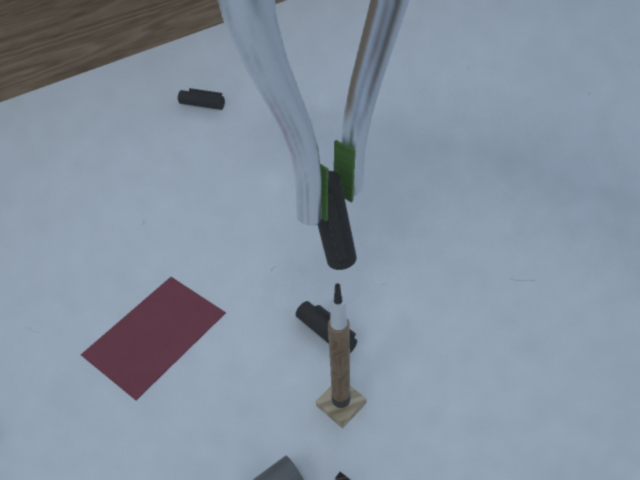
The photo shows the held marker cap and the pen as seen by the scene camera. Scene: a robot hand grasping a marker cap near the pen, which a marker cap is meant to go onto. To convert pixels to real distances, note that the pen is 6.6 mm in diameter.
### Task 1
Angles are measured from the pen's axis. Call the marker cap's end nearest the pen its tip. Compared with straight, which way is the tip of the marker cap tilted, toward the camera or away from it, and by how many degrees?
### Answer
Toward the camera, 6°

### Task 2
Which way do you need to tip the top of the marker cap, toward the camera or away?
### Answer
toward

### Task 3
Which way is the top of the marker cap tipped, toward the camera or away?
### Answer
away

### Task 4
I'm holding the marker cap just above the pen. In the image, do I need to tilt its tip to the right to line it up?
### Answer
No

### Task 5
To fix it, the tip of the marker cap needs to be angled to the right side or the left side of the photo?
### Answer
It needs to be angled to the left side.

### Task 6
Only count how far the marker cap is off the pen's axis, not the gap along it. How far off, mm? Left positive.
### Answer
-1.8 mm

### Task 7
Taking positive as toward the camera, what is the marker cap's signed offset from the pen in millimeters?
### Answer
-3.7 mm

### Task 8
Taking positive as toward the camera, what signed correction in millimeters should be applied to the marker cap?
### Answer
+3.7 mm
